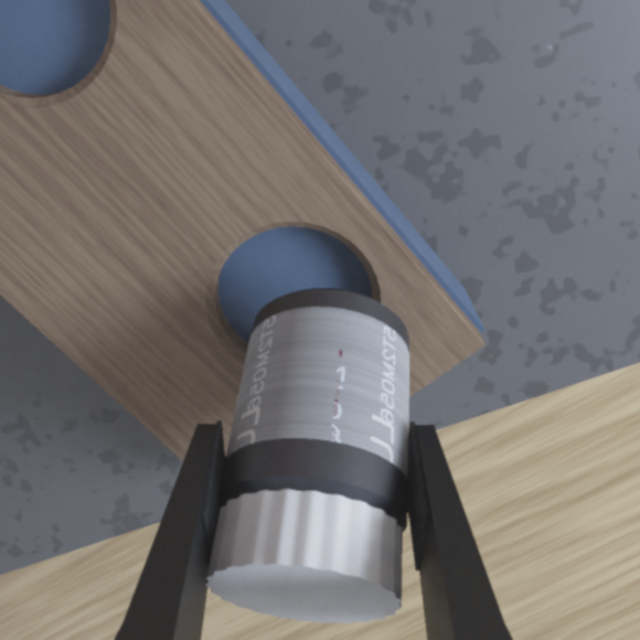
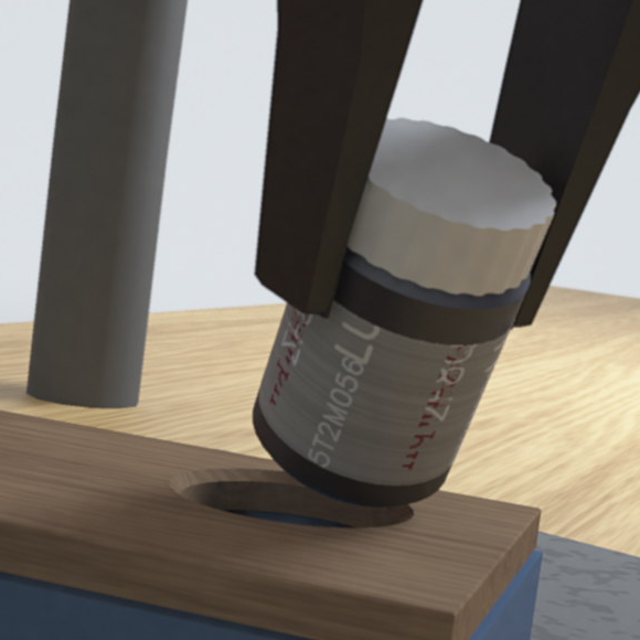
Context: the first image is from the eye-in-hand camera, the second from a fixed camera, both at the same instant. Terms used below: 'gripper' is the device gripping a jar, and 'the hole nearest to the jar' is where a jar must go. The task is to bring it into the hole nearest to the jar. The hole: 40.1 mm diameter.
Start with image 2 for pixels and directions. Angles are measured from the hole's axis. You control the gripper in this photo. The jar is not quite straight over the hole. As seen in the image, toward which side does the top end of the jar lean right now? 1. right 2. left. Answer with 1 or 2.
1

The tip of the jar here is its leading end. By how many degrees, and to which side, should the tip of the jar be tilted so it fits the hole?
10° to the right

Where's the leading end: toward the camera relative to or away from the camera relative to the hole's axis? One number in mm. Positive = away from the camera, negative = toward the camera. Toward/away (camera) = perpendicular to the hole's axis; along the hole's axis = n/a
4

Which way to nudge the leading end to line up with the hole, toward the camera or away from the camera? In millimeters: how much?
4 mm toward

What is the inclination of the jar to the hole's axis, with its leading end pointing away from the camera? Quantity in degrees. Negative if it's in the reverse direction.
26

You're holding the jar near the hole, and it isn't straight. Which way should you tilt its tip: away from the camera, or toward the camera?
toward
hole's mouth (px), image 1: (293, 304)
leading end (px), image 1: (331, 330)
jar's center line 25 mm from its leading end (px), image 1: (320, 428)
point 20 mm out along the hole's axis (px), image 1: (290, 344)
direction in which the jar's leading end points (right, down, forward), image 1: [0.10, -0.72, 0.69]
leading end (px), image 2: (348, 446)
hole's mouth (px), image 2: (291, 496)
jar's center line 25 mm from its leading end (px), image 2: (390, 333)
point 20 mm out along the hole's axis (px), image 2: (305, 386)
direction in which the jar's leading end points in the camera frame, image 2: [-0.26, 0.80, 0.54]
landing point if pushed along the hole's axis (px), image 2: (341, 498)
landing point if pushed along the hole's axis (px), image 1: (330, 312)
